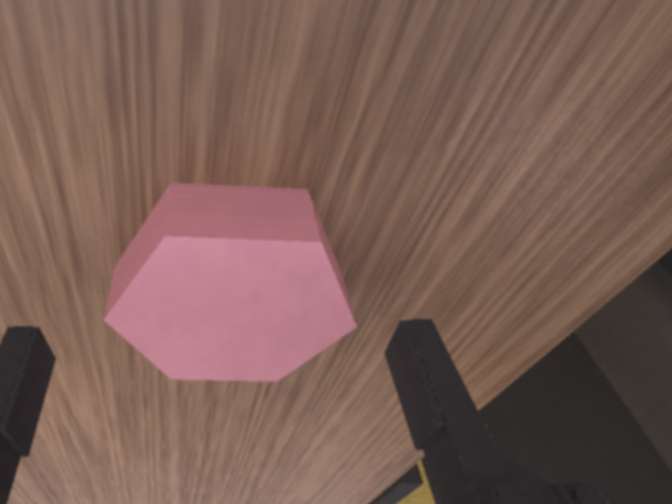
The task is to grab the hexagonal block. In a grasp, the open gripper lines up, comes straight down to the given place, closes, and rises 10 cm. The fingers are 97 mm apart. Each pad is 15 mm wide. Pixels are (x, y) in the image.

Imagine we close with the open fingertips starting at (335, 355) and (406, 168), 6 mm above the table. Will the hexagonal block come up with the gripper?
No.
